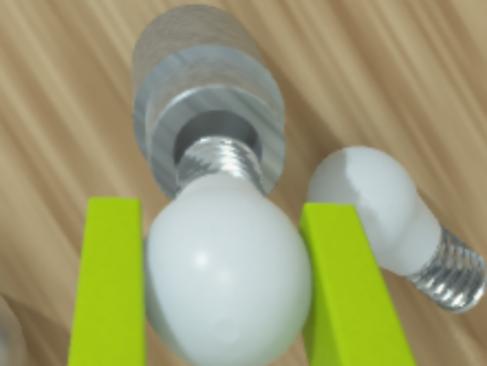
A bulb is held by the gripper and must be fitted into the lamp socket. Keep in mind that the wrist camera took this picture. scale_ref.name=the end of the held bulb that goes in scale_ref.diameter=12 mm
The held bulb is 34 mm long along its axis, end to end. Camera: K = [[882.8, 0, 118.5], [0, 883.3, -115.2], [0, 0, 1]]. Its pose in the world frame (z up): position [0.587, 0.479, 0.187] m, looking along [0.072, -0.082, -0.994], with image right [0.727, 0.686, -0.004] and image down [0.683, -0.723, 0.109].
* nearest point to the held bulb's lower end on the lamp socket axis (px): (220, 163)
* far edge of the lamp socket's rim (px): (228, 194)

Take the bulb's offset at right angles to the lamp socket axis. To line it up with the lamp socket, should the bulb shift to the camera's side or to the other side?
the camera's side

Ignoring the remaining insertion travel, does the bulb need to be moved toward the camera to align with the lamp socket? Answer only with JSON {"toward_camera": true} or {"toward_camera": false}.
{"toward_camera": true}

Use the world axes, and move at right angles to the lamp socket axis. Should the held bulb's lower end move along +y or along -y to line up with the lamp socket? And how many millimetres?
+y, 1 mm
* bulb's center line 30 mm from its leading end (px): (225, 306)
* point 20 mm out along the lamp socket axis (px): (235, 221)

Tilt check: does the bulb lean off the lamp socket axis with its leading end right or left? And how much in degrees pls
right, 5°

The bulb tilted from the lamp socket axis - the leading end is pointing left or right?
right
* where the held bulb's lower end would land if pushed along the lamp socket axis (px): (216, 163)
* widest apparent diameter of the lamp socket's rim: 89 px
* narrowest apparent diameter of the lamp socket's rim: 85 px
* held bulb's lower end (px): (219, 174)

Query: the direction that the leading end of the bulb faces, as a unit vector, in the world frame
[0.04, 0.08, -1.00]
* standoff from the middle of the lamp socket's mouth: 3 mm

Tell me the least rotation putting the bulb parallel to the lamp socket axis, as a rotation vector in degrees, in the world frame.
[-5, 2, 0]
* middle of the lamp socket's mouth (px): (217, 152)
